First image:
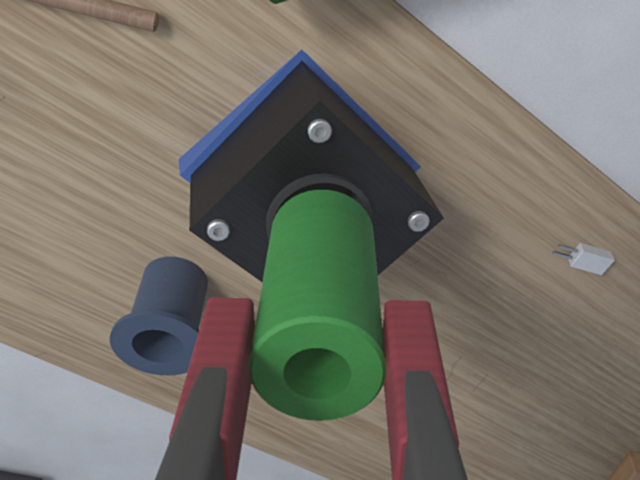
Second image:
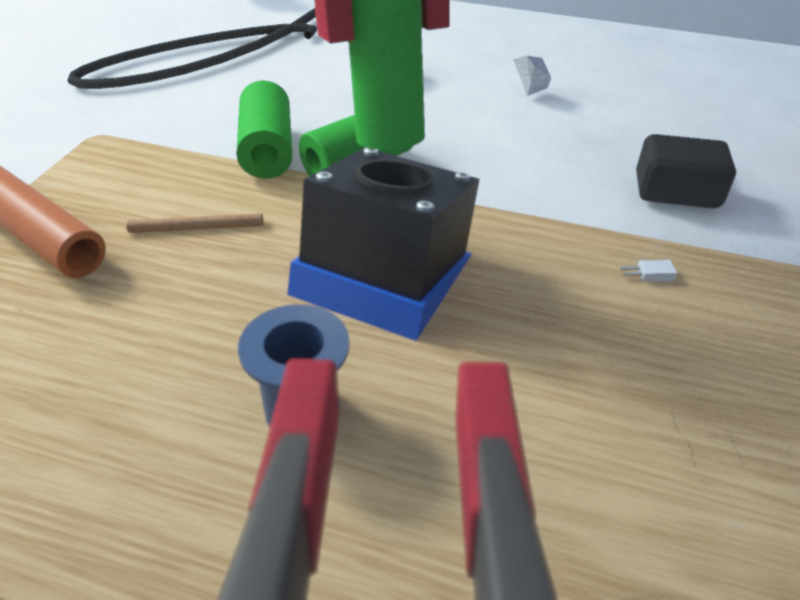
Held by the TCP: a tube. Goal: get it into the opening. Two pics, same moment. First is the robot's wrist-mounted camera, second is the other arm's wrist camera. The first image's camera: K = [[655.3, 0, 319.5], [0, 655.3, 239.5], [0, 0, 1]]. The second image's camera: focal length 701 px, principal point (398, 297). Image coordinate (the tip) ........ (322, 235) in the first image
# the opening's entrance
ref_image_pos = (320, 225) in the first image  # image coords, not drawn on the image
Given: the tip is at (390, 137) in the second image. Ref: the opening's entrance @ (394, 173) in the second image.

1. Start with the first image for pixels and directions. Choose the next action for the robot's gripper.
Swing the tube's back end 9.5° right and 3.9° away from the camera, pivoting on its tip. Shift the tube 4.8 mm away from the camera. Then push it straight in.
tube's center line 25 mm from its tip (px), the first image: (320, 293)
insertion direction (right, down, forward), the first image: [-0.16, -0.53, 0.84]
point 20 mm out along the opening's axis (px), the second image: (401, 121)
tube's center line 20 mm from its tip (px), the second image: (387, 83)
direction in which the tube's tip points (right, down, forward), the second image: [0.05, 0.84, 0.54]
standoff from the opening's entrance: 12.4 mm
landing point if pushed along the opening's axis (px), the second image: (387, 168)
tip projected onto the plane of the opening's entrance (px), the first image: (315, 211)
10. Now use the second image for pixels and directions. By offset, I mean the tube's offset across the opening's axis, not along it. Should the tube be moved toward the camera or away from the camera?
toward the camera
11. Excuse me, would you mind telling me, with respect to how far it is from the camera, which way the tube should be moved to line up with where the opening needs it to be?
Nearer the camera
